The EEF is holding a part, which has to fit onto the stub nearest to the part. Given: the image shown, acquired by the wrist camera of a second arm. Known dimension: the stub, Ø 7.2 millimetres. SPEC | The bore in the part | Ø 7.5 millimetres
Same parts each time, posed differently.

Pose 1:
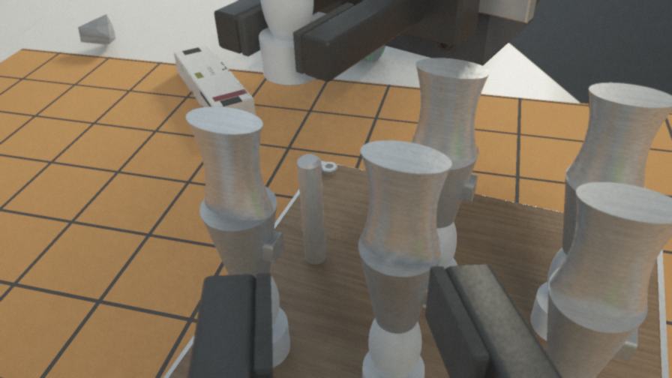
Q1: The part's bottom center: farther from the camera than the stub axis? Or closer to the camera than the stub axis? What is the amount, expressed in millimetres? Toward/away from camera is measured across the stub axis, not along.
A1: Farther, 2.2 mm
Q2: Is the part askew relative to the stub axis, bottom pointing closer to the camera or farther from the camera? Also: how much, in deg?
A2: 0°
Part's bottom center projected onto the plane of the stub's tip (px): (299, 155)
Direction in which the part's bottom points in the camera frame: [0.03, 0.79, 0.62]

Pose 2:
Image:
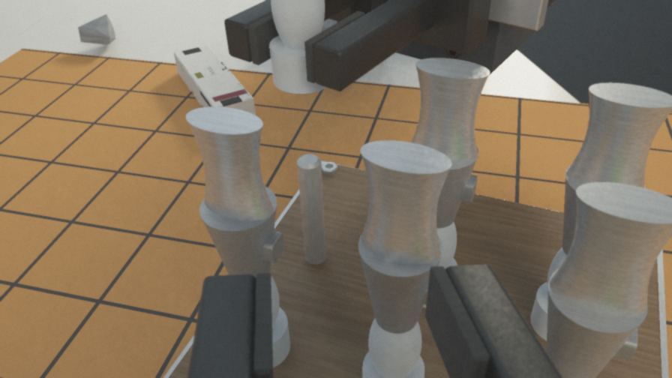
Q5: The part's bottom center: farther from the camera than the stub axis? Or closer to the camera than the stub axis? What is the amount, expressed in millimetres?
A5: 0.0 mm
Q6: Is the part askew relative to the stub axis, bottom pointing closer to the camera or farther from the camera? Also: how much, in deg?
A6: 0°
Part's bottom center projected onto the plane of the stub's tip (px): (308, 159)
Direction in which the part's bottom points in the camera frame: [0.03, 0.79, 0.62]

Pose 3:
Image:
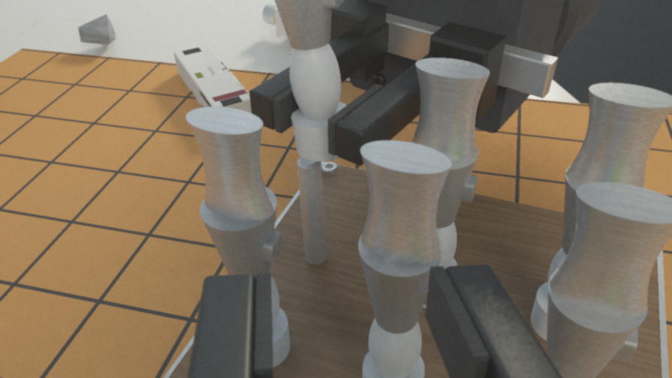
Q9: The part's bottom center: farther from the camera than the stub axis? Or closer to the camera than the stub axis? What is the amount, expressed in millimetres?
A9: Closer, 4.5 mm
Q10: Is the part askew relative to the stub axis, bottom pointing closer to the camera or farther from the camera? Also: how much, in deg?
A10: Closer, 4°
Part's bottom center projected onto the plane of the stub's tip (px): (326, 166)
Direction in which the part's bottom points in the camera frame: [0.11, 0.82, 0.57]

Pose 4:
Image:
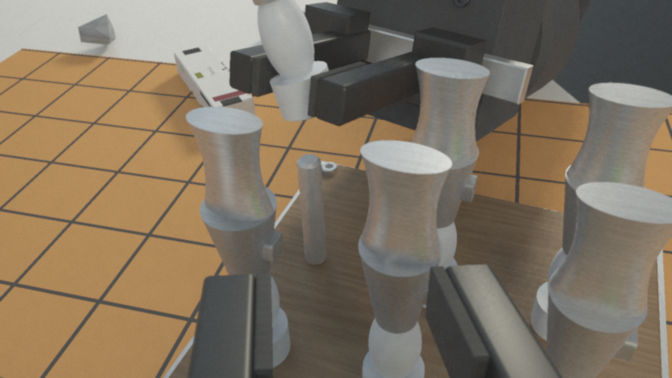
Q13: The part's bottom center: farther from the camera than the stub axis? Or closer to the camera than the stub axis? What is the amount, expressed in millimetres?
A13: Closer, 0.1 mm
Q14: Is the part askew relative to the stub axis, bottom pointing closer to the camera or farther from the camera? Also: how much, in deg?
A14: Closer, 10°
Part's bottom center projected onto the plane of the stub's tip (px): (313, 159)
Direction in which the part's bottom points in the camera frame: [0.28, 0.84, 0.47]

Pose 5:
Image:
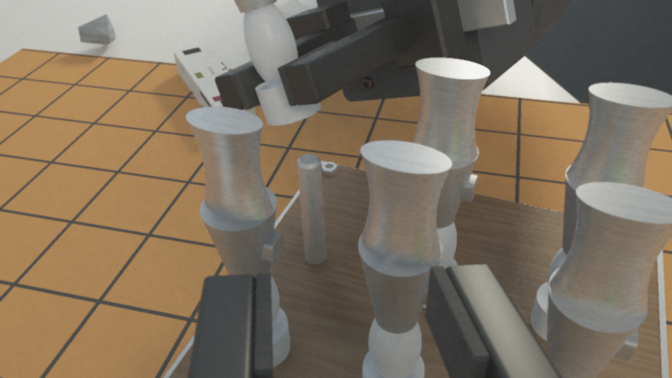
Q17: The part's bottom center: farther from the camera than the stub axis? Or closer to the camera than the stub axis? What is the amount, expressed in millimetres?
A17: Farther, 3.0 mm
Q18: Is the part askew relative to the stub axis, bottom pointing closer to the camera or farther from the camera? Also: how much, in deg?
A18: Closer, 17°
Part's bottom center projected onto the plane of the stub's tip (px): (297, 154)
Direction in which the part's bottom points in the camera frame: [0.28, 0.89, 0.37]

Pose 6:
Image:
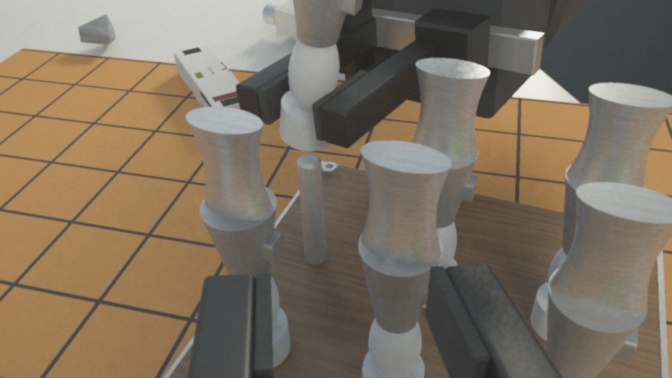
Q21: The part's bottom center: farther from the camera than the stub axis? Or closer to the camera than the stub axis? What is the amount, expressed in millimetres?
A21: Closer, 0.1 mm
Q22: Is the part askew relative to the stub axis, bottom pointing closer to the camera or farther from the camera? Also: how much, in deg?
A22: Farther, 6°
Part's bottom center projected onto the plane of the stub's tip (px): (309, 159)
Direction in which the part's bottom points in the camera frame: [-0.12, 0.72, 0.69]

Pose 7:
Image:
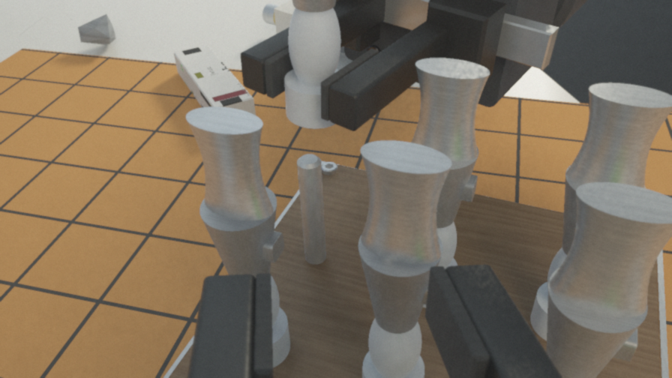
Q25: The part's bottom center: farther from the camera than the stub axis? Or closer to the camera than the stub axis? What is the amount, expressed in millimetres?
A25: Closer, 2.6 mm
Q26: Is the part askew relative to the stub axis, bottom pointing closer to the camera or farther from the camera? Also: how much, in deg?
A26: Farther, 2°
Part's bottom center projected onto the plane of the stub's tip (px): (318, 163)
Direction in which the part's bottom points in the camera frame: [-0.02, 0.77, 0.64]

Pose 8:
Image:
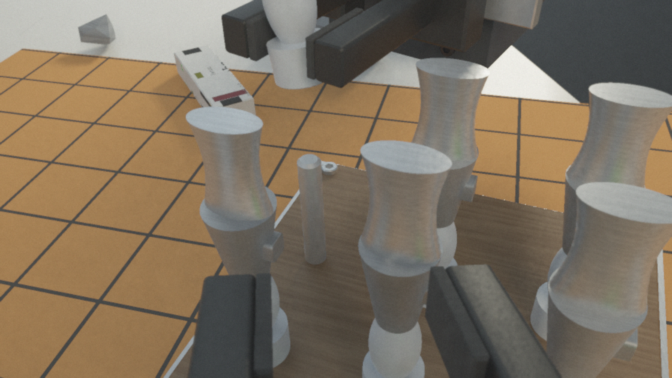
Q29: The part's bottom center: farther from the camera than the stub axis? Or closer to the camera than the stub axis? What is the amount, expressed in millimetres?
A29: Closer, 1.2 mm
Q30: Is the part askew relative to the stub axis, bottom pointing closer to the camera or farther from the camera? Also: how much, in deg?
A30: Closer, 6°
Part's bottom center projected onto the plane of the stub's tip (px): (310, 161)
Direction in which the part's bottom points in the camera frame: [0.16, 0.83, 0.53]
